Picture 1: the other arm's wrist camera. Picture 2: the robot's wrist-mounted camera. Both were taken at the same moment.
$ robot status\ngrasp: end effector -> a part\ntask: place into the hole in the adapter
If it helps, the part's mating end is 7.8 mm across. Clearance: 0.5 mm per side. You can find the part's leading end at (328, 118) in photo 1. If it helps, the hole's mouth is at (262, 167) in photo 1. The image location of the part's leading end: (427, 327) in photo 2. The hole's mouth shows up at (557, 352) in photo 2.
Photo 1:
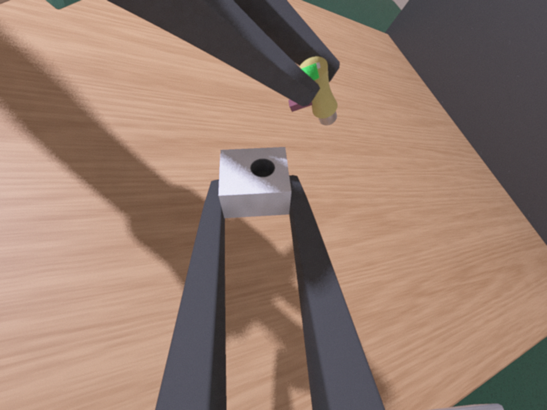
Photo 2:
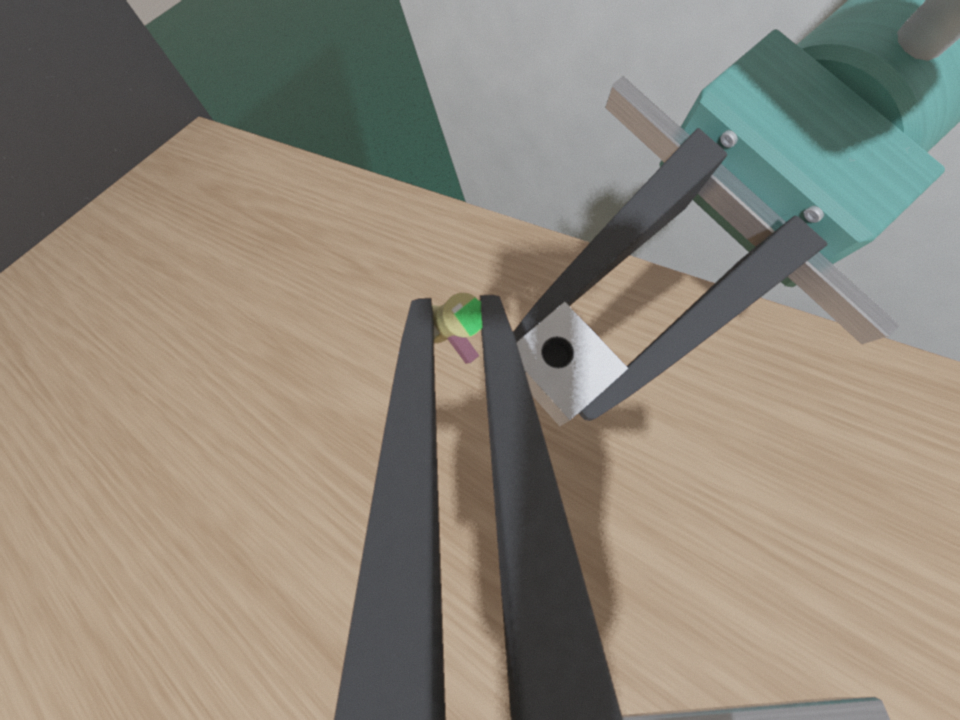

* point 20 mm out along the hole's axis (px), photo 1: (261, 127)
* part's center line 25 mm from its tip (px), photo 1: (314, 75)
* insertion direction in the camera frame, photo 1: [-0.01, 0.55, 0.83]
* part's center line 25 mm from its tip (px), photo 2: (459, 316)
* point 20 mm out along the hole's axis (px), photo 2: (571, 332)
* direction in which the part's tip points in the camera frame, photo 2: [-0.40, 0.04, 0.92]
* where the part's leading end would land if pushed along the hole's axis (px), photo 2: (428, 329)
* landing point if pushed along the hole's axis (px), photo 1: (327, 122)
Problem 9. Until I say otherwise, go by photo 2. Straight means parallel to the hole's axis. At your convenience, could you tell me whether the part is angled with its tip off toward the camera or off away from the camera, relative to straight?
Away
